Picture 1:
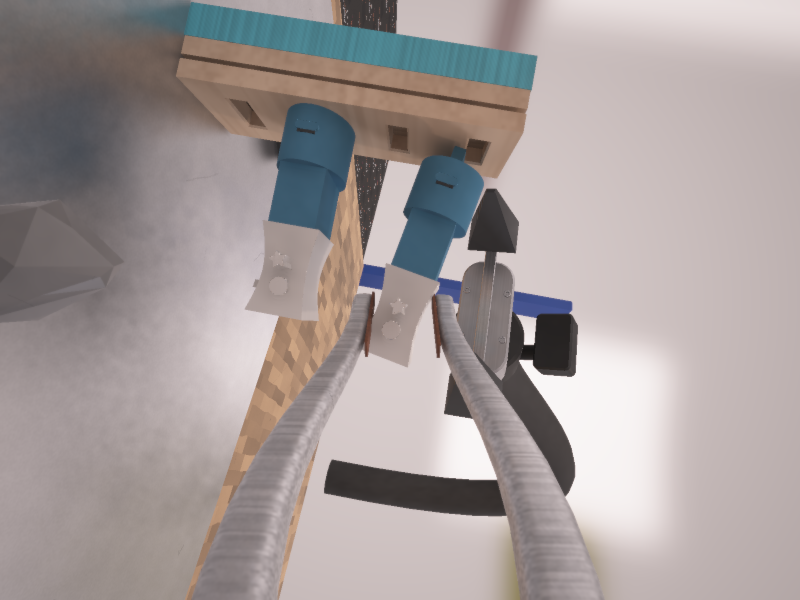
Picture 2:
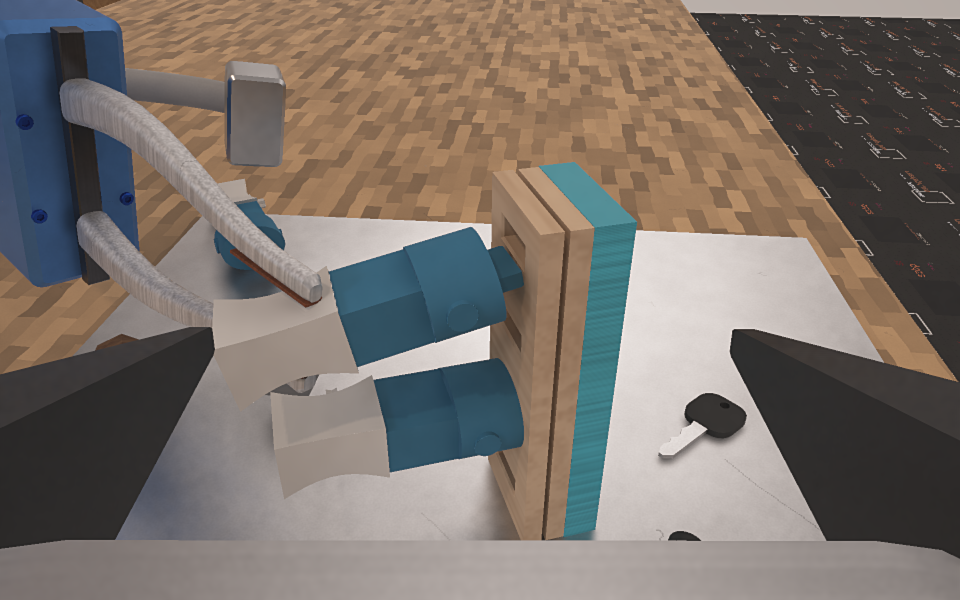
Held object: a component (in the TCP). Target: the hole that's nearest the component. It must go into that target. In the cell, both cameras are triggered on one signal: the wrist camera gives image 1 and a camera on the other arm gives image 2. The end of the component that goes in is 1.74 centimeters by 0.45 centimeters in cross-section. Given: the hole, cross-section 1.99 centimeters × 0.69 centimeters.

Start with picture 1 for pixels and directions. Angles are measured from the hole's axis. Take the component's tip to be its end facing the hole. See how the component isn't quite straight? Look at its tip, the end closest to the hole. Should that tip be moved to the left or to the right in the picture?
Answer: Left

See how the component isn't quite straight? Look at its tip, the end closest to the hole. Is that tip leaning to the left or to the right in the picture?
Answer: Right

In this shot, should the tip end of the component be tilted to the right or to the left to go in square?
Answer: It should be tilted to the left.

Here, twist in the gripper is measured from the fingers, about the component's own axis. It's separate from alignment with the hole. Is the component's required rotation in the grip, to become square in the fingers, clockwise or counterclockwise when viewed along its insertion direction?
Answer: Clockwise

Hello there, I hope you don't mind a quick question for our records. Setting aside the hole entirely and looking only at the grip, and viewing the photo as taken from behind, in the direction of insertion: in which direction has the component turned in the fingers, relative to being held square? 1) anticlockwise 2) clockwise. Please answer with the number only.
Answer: 1

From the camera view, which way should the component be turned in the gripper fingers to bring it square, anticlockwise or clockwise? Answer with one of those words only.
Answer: clockwise

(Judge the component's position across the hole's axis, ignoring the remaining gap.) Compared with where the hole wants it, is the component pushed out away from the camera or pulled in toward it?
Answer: Pushed out

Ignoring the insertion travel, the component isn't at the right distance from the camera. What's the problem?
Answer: It's too far from the camera.

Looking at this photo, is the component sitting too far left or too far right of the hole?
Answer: It's sitting too far left.

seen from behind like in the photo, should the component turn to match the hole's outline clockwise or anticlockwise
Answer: clockwise

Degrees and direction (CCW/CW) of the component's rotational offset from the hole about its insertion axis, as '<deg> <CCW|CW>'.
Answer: 3 CCW

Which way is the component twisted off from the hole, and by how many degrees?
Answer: Counterclockwise, 3°
